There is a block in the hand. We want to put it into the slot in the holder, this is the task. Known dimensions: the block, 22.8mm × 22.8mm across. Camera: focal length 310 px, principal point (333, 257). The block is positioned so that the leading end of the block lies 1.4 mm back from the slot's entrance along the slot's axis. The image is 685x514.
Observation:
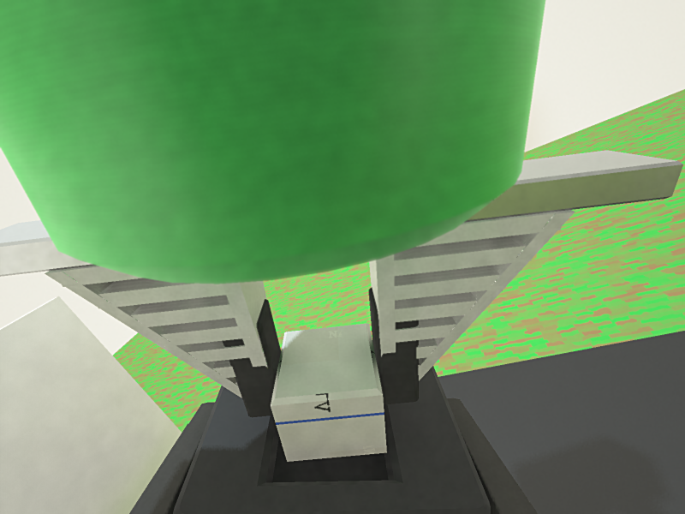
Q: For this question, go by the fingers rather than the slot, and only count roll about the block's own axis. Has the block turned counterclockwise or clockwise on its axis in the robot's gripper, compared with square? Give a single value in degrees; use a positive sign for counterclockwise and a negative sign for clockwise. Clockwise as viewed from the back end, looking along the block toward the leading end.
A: 0
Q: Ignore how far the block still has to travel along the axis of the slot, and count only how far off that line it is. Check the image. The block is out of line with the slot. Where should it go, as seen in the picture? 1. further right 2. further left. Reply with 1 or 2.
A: 2
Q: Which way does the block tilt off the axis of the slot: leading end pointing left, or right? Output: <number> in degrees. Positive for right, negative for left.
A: 7
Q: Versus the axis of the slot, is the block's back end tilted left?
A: yes
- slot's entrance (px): (329, 418)
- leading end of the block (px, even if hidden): (336, 415)
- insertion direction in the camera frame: [0.01, 0.90, 0.43]
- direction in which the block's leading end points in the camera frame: [0.12, 0.89, 0.43]
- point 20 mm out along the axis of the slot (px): (328, 361)
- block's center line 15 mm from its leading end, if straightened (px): (335, 372)
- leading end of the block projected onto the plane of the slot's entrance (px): (336, 418)
